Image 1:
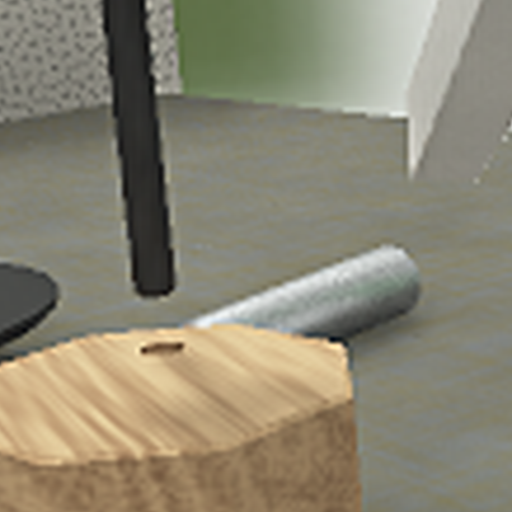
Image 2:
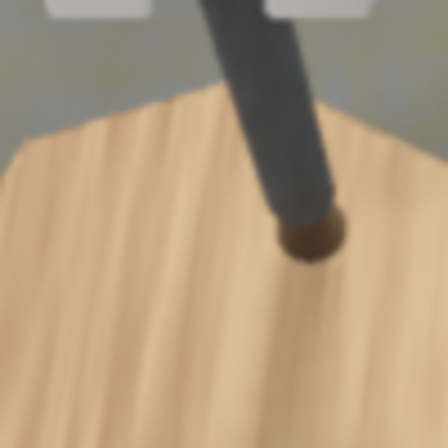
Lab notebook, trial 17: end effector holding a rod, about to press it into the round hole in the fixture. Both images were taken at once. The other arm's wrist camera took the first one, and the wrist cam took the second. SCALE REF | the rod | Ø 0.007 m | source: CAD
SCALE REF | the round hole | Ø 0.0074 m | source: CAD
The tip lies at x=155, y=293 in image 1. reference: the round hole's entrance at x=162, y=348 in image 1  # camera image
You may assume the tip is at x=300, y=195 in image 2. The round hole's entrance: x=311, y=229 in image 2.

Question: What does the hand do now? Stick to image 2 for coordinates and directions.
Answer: It's lined up and straight, so slide it straight in.
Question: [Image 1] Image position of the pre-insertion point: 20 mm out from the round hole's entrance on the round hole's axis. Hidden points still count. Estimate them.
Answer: x=149, y=230
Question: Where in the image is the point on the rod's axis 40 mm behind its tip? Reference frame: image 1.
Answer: x=128, y=46
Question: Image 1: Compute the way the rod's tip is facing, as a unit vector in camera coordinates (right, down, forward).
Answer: [0.11, 0.96, 0.25]
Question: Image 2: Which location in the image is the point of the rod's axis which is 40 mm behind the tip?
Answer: x=249, y=19
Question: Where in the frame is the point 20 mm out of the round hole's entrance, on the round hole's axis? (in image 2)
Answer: x=289, y=155
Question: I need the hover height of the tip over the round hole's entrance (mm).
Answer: 9.4 mm
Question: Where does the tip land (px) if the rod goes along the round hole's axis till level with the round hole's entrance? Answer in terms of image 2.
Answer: x=310, y=229
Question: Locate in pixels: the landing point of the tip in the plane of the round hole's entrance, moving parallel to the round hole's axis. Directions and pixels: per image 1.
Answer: x=161, y=348
